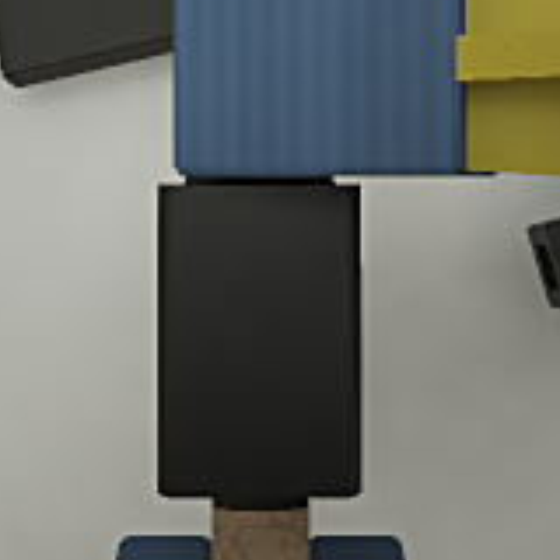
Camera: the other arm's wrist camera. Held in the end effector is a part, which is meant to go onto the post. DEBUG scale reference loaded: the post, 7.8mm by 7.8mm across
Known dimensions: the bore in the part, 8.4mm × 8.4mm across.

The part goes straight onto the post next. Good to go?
Yes. It's lined up and straight, so slide it straight on.

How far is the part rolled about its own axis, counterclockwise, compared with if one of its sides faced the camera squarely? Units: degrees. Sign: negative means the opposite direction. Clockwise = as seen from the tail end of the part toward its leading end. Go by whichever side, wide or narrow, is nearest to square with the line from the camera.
0

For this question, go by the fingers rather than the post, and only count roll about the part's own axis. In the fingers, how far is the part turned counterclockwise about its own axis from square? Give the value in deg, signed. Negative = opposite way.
18
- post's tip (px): (260, 496)
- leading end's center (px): (259, 472)
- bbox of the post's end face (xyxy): [210, 483, 310, 510]
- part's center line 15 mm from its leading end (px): (259, 288)
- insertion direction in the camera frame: [0.00, 1.00, -0.04]
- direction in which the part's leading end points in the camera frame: [0.00, 1.00, -0.04]
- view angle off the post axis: 74°
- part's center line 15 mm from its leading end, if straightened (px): (259, 288)
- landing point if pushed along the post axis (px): (259, 496)
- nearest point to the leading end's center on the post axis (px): (260, 472)
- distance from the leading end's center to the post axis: 0.01 cm
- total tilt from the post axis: 0°
